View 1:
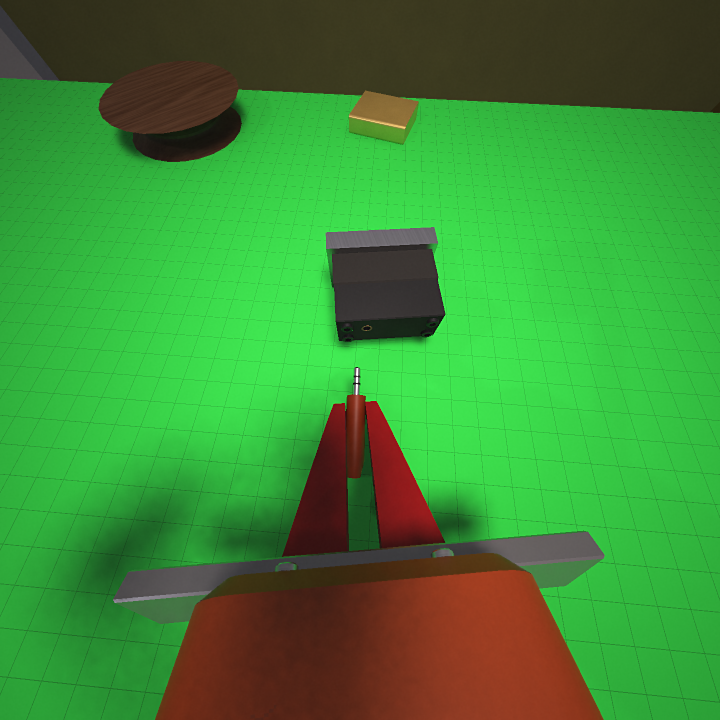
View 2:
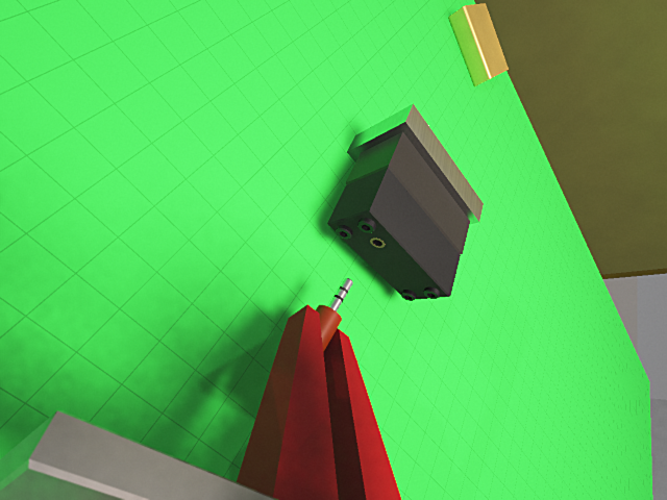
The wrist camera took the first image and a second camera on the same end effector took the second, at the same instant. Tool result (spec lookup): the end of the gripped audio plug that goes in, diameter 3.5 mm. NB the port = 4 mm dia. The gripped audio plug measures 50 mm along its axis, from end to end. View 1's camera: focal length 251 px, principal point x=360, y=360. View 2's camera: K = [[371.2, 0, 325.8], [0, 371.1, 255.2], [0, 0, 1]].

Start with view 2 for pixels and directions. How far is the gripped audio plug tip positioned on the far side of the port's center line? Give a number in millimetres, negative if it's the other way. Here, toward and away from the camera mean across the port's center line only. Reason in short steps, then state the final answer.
View 2: tip at x=349, y=280, port at x=377, y=242
View 1: tip at x=357, y=367, port at x=366, y=328
Let g be the gap along the axis, d the offset away from view 2's camera, and s the offset to the right in view 2
s ≈ -4.4 mm
In view 2 it looks 15.5 mm out along the axis: 0.82 g + 0.57 d + 0.01 s = 15.5
In view 1 it looks -6.5 mm across the axis (right is positive): 0.56 d + 0.83 s = -6.5
Solving: g = 22.5 mm, d = -5.1 mm
So: -5.1

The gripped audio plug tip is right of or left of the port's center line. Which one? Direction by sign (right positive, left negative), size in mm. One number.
-4.4

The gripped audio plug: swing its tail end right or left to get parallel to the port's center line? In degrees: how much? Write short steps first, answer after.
Tip at x=349, y=280
10 mm back along its center line: x=335, y=303
If it were straight, that would be at x=339, y=305
The difference has a component of 4.1 px left
At about 3.02 px/mm, that's 4.1 / 3.02 = 1.4 mm
Its tail end leans asin(1.4 / 10) = 8° that way, so its tip points right
So: right, 8 degrees
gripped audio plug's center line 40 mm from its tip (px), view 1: x=354, y=453
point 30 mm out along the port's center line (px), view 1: x=371, y=382
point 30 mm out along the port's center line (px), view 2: x=351, y=309
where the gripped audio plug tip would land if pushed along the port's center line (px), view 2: x=369, y=231
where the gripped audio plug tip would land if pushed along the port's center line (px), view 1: x=354, y=327

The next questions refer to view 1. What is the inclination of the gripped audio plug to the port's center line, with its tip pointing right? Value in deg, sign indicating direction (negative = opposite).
6
